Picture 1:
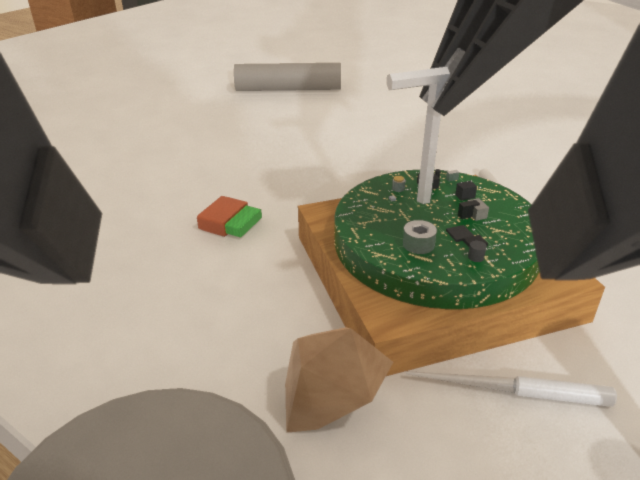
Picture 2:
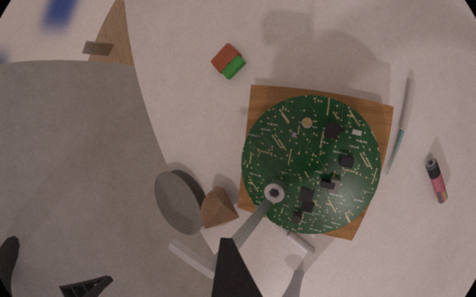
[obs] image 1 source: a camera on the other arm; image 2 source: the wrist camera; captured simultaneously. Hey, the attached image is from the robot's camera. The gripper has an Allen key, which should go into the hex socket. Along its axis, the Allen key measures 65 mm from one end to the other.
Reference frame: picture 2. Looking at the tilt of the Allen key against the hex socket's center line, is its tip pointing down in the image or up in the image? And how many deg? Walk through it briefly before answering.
Tip at (267, 203)
50 mm back along its center line: (226, 252)
If it were straight, that would be at (228, 250)
The difference has a component of 3.1 px down in the image
At about 1.47 px/mm, that's 3.1 / 1.47 = 2.1 mm
Its rear end leans asin(2.1 / 50) = 2° that way, so its tip points up in the image
Final answer: 2° up

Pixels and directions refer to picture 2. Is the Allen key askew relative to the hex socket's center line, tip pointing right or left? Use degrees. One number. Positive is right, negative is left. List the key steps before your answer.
Tip at (267, 203)
50 mm back along its center line: (226, 252)
If it were straight, that would be at (228, 250)
The difference has a component of 2.5 px left
At about 2.08 px/mm, that's 2.5 / 2.08 = 1.2 mm
Its rear end leans asin(1.2 / 50) = 1° that way, so its tip points right
Final answer: 1

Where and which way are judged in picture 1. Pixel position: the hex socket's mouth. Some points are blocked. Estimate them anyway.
(420, 229)

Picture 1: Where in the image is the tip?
(423, 200)

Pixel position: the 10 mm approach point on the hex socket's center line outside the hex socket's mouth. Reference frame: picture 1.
(422, 211)

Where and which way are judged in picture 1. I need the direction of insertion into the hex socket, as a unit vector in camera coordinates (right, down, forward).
[0.01, 0.82, 0.57]

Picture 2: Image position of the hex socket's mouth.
(274, 193)

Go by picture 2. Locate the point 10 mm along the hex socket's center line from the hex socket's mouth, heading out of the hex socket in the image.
(270, 199)

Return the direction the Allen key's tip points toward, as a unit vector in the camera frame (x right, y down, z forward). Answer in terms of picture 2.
[0.49, -0.21, 0.85]

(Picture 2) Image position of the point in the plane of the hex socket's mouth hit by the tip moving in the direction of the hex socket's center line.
(274, 193)

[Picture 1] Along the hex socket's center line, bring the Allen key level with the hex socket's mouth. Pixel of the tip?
(420, 229)

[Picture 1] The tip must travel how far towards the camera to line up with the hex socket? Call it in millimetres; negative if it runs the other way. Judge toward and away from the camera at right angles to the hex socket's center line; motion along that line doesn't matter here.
0.0

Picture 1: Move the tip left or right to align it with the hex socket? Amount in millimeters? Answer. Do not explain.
0.0 mm
